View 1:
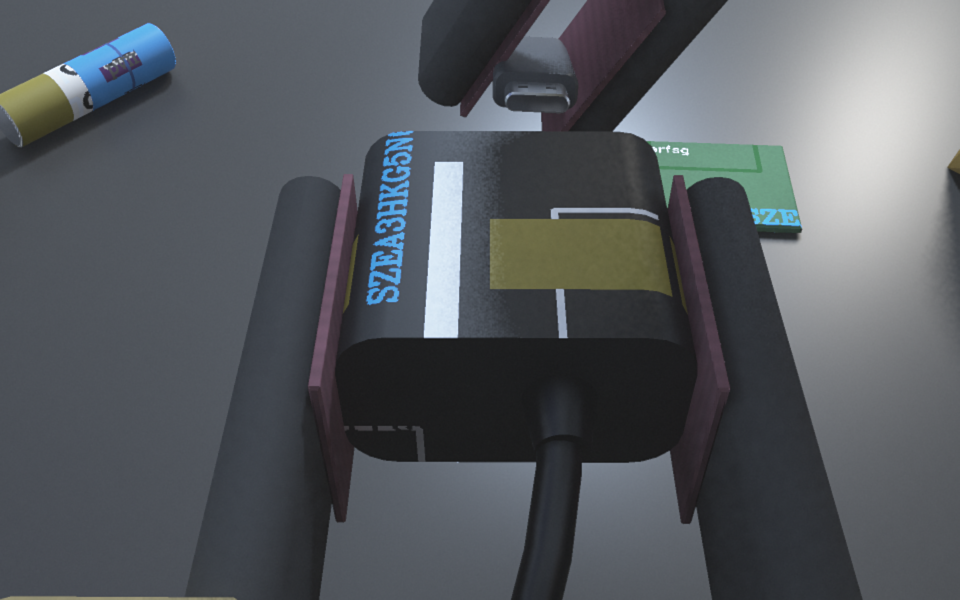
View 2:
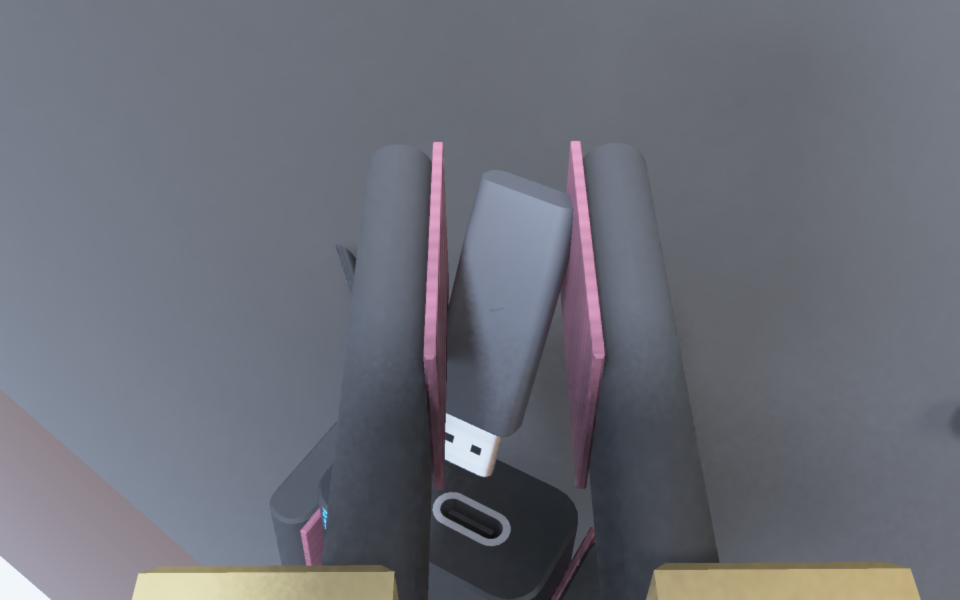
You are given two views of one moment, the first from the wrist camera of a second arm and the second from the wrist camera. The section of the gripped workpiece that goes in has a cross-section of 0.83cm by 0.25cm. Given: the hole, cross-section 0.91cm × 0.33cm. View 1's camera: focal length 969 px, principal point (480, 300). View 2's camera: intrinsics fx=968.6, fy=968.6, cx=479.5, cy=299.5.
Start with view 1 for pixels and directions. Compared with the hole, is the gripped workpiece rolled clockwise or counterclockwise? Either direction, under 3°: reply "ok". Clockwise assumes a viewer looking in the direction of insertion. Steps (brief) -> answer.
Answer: Across its tip, its midline runs from (505, 101) to (569, 104)
Matched to the hole, that would run from (505, 102) to (569, 103)
So it's rolled about 2° counterclockwise
=> ok
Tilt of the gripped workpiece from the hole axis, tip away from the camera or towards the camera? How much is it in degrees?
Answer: 21° towards
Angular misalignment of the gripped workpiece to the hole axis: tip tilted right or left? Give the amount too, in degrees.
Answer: 1° right
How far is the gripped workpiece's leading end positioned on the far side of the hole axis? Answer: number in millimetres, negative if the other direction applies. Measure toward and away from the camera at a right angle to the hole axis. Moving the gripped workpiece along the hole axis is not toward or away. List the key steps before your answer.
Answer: View 1: tip at (537, 103), hole at (546, 189)
View 2: tip at (460, 461), hole at (471, 518)
Let g be the gap along the axis, d the offset away from view 1's camera, and s the offset to the right in view 1
s ≈ -0.5 mm
In view 1 it looks 11.0 mm out along the axis: 0.64 g - 0.77 d = 11.0
In view 2 it looks 6.6 mm out along the axis: 0.55 g + 0.7 d - 0.46 s = 6.6
Solving: g = 14.5 mm, d = -2.3 mm
=> -2.3
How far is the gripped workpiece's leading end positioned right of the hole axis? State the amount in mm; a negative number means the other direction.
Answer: -0.5
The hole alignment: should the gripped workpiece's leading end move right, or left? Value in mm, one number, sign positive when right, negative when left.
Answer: 0.5
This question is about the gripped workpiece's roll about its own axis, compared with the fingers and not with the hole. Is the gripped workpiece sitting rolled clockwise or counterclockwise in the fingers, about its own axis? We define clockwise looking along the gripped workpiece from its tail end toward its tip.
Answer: Clockwise
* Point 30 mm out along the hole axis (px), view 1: (537, 52)
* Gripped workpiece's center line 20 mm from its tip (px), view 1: (532, 71)
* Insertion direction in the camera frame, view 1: [-0.01, 0.72, -0.70]
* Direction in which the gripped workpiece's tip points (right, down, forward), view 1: [-0.02, 0.42, -0.91]
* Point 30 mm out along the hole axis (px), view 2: (478, 366)
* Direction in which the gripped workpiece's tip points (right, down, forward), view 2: [-0.22, 0.88, 0.42]
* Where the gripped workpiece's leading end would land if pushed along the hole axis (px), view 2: (458, 528)
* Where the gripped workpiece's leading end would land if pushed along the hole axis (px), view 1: (541, 175)
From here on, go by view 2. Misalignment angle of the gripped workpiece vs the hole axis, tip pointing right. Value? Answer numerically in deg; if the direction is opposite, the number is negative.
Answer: -10
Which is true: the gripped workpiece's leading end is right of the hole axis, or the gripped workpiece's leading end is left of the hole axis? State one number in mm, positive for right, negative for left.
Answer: -1.6
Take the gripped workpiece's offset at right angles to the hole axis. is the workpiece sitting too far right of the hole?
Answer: no
